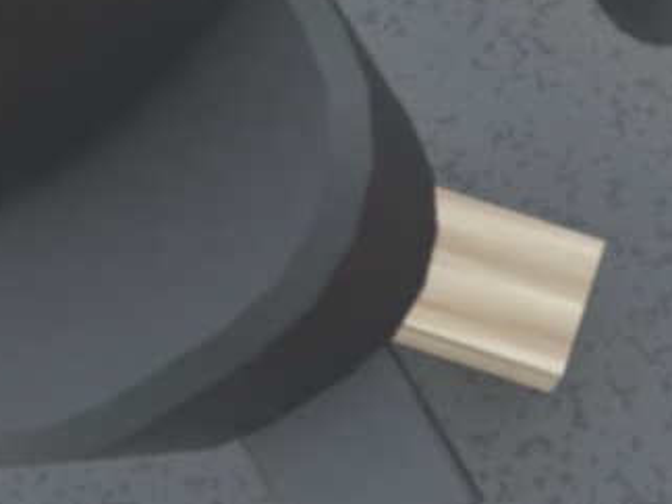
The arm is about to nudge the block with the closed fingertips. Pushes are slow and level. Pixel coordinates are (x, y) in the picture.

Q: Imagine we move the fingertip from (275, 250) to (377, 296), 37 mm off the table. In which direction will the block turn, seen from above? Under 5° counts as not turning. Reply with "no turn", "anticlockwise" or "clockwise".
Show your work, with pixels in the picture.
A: In the picture, it goes mostly right.
The center of mass is at (473, 288). Projected to the push's height, it's at (473, 274).
The push's line passes below the center of mass.
Pushing right, below the center of mass, turns it counterclockwise.
Answer: anticlockwise
